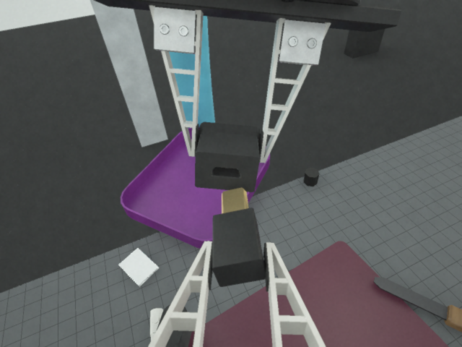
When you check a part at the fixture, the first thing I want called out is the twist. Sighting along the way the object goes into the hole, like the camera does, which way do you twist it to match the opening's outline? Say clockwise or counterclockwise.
clockwise

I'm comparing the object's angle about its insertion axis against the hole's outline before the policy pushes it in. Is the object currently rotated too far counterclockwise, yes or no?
Yes.

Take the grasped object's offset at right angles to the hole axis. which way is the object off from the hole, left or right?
right

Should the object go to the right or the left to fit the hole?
It should go to the left.

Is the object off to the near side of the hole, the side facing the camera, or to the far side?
far

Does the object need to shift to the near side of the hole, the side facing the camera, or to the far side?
near

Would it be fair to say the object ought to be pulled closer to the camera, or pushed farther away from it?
pulled

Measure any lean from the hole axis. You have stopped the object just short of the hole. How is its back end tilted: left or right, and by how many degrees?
Right, 5°

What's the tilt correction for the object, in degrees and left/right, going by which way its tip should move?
5° right

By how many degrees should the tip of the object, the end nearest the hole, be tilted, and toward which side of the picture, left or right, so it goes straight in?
5° to the right
